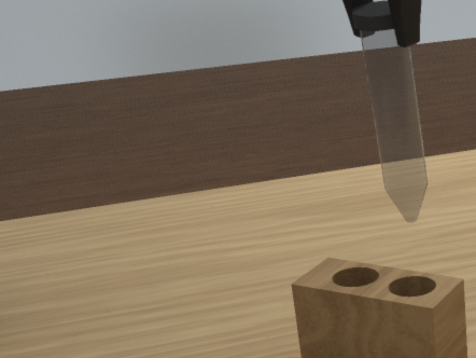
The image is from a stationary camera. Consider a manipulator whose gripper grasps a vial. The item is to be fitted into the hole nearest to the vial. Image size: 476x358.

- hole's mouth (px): (412, 286)
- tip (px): (411, 220)
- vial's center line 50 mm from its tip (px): (398, 130)
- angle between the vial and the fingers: 0°
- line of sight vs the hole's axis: 65°
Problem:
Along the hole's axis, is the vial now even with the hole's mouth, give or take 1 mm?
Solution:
no
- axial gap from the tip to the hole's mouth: 38.2 mm
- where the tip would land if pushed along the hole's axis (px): (416, 286)
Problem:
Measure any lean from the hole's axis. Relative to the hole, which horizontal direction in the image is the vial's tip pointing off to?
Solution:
Right
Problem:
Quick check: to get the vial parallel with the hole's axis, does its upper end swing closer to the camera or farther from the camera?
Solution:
farther
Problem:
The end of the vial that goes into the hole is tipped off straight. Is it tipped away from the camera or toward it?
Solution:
away
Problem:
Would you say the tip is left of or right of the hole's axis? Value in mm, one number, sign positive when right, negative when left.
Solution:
2.2
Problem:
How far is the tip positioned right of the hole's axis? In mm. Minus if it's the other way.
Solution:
2.2
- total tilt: 5°
